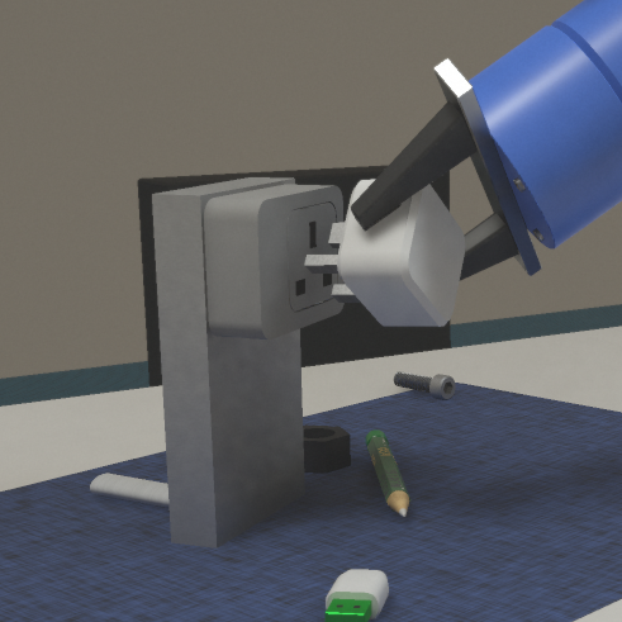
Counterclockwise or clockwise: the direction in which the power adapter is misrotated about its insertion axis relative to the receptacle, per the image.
clockwise

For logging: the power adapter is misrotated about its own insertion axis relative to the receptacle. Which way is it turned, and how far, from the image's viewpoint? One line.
clockwise 35 degrees

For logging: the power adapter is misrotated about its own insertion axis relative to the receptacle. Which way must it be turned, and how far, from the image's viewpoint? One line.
counterclockwise 35 degrees

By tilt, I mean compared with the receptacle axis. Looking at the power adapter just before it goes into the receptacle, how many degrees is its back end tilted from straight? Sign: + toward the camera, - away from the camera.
+3°

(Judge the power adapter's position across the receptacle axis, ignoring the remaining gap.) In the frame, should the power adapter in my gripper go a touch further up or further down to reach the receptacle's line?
down

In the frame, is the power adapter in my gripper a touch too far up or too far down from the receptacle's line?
up

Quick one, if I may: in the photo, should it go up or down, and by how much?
Down, 0.7 mm

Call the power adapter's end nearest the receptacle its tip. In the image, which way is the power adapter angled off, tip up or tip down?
Tip down

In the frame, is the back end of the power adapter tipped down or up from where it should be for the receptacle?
up

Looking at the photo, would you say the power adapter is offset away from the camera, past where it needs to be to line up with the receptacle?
No
